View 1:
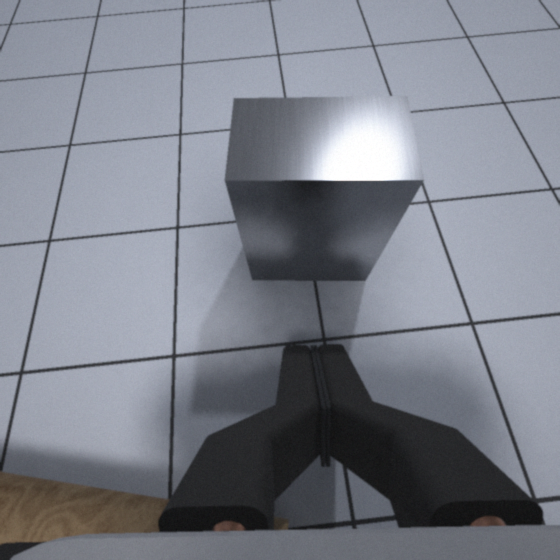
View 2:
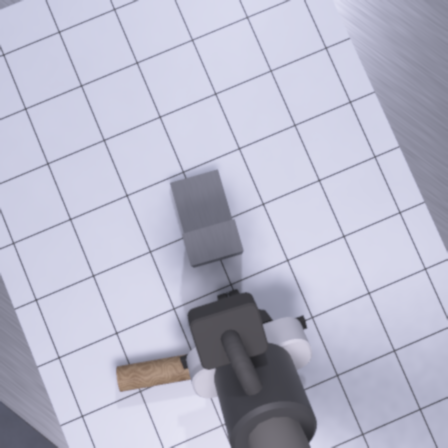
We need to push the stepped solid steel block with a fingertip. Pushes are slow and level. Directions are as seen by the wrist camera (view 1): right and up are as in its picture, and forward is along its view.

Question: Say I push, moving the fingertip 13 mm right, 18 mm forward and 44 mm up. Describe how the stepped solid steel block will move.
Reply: It slides, and turns counterclockwise by about 10° (seen from above).

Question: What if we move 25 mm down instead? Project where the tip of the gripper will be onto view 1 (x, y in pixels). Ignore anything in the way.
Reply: (313, 445)

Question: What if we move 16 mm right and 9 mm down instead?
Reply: (361, 395)
